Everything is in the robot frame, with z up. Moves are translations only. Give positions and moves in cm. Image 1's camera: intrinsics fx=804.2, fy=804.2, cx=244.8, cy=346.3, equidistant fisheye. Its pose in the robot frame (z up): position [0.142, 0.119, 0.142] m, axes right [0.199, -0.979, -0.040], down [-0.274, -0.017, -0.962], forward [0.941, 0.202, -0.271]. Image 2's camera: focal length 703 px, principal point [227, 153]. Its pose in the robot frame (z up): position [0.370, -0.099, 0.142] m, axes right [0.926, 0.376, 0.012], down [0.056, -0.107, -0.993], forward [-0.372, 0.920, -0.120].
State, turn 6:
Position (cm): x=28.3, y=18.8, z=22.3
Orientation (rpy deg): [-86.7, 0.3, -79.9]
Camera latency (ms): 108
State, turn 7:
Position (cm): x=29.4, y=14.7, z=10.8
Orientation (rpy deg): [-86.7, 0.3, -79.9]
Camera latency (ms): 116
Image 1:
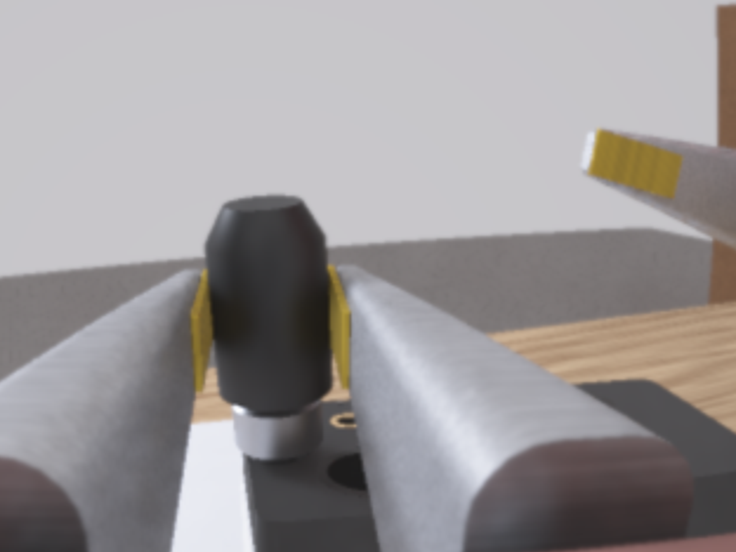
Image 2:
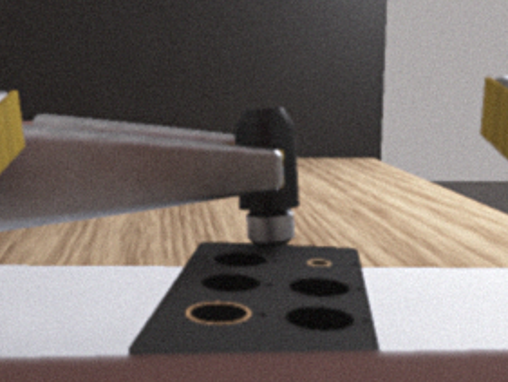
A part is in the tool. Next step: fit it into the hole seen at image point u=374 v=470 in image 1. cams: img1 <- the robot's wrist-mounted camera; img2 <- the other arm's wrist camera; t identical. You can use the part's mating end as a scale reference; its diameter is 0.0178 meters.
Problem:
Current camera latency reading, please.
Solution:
116 ms
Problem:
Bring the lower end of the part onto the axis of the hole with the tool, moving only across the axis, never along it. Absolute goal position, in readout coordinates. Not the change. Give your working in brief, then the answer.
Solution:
Now at x=29.4, y=14.7, z=10.8
Move by x=-0.5, y=-1.9, z=0.0
x: 29.4 - 0.5 = 28.9
y: 14.7 - 1.9 = 12.8
z: 10.8 + 0.0 = 10.8
Answer: x=28.9, y=12.8, z=10.8
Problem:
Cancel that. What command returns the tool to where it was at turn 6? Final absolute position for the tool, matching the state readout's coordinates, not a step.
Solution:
x=28.3, y=18.8, z=22.3
